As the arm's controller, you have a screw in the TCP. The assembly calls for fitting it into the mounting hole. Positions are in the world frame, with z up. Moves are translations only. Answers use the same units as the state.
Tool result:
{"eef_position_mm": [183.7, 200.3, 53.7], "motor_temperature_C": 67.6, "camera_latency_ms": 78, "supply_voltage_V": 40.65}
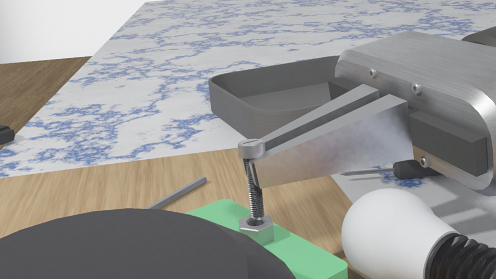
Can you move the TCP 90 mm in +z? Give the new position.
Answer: [183.7, 200.3, 143.7]
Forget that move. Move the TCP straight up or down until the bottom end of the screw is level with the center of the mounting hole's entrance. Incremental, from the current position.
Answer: [0.0, 0.0, -2.6]
